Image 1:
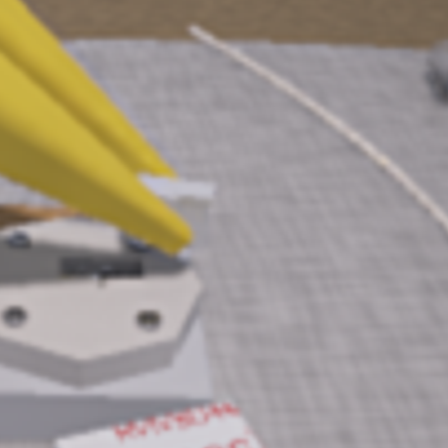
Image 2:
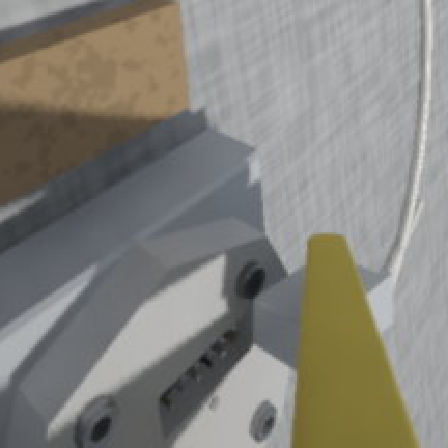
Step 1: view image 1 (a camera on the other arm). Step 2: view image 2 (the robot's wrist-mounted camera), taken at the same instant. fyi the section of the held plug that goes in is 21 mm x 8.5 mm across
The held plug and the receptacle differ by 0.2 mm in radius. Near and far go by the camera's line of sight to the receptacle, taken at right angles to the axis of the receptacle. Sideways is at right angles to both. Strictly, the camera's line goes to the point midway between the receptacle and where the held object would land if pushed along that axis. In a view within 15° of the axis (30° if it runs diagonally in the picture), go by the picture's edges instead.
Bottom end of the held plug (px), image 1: (165, 237)
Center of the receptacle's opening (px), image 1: (101, 268)
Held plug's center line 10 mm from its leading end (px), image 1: (167, 201)
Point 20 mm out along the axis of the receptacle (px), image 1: (105, 200)
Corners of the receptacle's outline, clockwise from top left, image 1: (59, 257), (142, 259), (144, 279), (59, 277)
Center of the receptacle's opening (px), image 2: (210, 370)
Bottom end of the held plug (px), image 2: (292, 294)
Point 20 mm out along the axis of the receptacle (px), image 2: (300, 447)
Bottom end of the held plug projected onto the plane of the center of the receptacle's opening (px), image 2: (269, 279)
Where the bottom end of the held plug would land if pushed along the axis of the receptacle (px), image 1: (163, 256)
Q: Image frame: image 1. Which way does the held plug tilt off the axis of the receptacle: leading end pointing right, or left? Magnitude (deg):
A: 1° right
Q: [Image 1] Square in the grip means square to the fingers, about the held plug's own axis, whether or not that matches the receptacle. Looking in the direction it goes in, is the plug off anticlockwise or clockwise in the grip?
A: clockwise
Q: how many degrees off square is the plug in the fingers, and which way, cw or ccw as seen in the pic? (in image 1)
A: 12° cw
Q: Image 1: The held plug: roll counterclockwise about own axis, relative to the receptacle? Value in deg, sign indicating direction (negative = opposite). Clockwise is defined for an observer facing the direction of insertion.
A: -12
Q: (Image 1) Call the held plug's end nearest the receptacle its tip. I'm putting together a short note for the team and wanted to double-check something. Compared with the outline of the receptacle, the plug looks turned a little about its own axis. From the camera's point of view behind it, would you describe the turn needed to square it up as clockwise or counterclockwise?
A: Counterclockwise
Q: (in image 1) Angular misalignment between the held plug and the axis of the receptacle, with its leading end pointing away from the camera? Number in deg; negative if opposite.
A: -6
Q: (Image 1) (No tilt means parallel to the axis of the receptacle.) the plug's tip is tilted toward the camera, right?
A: yes
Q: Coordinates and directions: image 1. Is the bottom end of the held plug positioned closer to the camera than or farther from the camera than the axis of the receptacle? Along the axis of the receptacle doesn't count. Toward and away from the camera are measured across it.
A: Farther
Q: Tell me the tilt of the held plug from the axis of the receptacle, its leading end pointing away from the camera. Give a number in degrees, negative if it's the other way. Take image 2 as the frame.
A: 5
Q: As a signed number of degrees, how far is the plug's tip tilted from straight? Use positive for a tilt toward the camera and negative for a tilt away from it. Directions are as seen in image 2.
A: -5°
